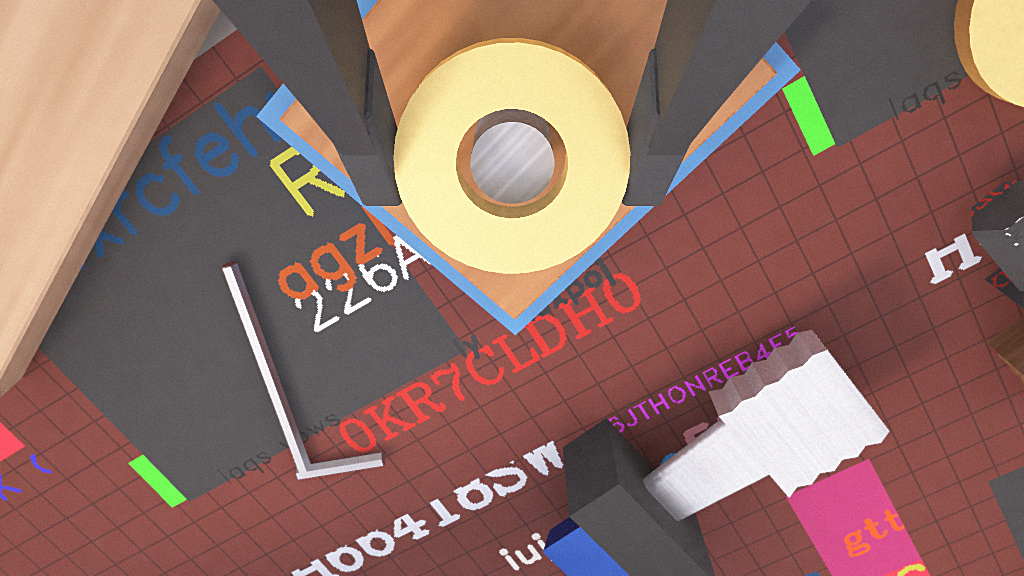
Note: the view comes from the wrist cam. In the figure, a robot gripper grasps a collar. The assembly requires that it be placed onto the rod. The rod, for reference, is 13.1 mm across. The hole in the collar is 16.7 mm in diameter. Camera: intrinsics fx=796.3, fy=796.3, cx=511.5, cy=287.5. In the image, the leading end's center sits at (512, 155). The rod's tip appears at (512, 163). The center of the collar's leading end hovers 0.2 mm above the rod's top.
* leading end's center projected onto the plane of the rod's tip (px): (512, 154)
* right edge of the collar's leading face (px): (625, 155)
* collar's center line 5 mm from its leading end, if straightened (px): (512, 164)
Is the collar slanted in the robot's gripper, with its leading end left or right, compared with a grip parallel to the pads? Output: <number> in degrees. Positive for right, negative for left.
0
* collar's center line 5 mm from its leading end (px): (512, 164)
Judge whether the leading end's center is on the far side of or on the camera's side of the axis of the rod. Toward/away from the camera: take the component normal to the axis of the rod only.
camera's side
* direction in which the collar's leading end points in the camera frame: [0.00, -0.41, 0.91]
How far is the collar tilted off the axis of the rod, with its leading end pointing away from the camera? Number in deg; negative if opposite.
0
